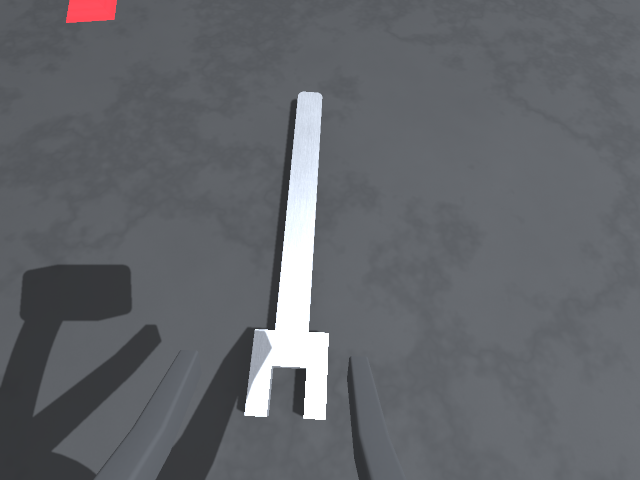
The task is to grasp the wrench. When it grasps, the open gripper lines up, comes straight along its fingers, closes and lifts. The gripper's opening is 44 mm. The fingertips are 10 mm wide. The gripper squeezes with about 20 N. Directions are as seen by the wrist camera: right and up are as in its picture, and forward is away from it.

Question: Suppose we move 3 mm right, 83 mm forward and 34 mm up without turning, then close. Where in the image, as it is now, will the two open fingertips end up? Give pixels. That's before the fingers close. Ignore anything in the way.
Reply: (259, 245) and (341, 248)

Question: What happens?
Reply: It's held firmly, and lifts cleanly.
